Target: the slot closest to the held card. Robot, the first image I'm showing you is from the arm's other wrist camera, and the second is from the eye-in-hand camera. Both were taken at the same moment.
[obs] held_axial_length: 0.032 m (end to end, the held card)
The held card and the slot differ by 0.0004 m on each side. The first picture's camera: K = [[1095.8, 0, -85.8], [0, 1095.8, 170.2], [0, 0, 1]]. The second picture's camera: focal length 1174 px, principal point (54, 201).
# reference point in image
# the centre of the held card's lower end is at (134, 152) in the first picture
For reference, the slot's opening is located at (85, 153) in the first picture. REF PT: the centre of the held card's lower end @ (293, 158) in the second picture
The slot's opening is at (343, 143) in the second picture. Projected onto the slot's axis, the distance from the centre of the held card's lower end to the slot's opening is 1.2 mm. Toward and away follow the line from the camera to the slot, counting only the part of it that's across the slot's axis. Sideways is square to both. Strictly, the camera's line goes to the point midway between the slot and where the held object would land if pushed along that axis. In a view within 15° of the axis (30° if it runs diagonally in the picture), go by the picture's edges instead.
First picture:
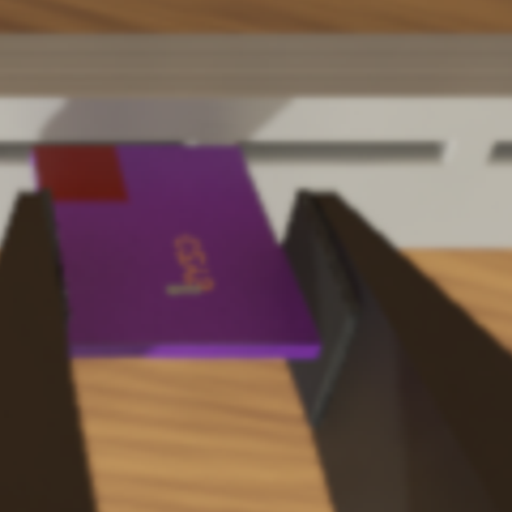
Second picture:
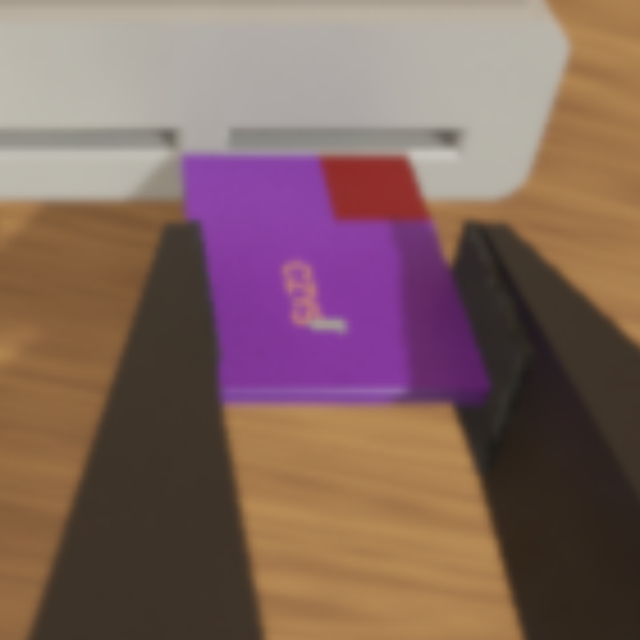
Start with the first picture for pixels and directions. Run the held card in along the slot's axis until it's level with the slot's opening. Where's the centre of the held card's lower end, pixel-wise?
(132, 145)
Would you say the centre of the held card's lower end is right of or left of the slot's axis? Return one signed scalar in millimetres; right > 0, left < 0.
5
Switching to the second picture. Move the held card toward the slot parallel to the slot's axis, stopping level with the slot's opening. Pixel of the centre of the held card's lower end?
(291, 151)
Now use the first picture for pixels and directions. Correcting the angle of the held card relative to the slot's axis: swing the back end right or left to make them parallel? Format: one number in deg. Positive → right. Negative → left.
-0.5
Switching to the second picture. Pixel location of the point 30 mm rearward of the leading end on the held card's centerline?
(345, 379)
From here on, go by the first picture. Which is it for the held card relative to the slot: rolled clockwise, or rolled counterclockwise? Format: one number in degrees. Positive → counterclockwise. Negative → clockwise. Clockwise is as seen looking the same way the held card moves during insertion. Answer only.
0.0
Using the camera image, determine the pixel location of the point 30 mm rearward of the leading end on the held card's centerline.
(185, 337)
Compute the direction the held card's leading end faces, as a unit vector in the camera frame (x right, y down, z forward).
[0.00, -0.59, 0.81]
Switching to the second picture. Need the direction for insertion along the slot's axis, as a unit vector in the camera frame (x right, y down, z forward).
[0.00, -0.65, 0.76]
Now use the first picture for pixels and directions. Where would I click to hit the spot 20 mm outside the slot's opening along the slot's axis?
(109, 271)
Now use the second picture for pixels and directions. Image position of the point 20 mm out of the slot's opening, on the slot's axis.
(383, 273)
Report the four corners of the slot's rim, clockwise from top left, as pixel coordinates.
(228, 132), (462, 132), (456, 153), (226, 153)
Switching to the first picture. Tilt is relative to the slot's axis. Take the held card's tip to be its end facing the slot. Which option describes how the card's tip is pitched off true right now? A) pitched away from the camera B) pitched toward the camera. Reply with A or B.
A
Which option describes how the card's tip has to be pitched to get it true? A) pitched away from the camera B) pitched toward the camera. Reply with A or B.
B
